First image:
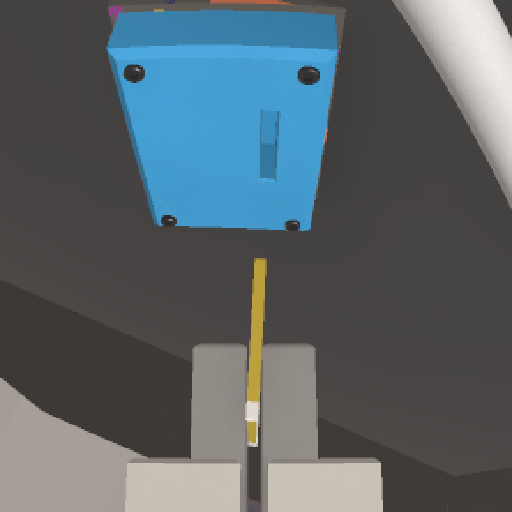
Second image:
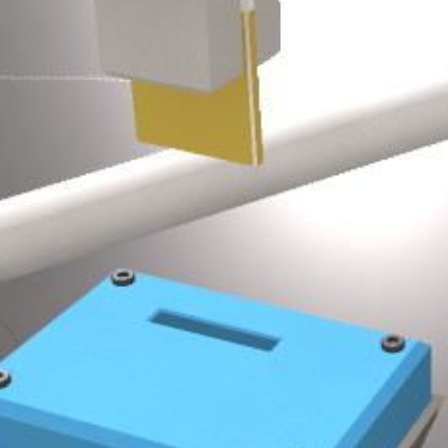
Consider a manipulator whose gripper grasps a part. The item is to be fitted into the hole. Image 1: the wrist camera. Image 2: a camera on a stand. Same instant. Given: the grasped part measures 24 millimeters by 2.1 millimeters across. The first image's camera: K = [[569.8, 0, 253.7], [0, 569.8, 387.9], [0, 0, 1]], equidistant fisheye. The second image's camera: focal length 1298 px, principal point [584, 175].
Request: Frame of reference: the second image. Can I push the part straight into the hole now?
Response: Yes. It's lined up and straight, so guide it straight in.
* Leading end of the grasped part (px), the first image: [259, 285]
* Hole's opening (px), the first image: [267, 148]
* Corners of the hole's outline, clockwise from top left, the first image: [260, 111], [277, 112], [274, 180], [259, 179]
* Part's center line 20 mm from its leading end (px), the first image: [255, 375]
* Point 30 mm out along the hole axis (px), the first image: [262, 253]
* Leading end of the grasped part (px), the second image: [199, 152]
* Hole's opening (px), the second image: [213, 329]
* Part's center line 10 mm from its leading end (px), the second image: [195, 100]
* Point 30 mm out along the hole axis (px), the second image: [201, 190]
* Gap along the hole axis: 37.7 mm
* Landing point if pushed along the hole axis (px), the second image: [215, 330]
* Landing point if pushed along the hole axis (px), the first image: [267, 149]
